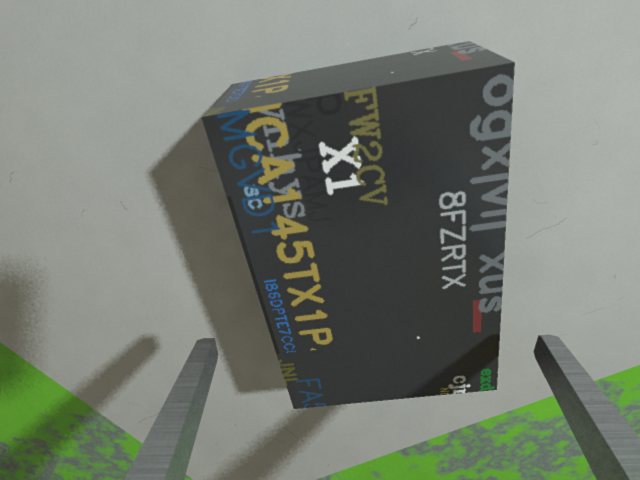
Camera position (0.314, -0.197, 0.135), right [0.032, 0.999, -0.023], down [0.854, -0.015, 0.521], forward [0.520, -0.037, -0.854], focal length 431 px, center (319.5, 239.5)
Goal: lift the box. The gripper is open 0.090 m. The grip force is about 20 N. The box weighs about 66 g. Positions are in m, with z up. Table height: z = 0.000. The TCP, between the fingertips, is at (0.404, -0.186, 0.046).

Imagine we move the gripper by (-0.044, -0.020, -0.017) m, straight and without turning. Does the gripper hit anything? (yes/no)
yes
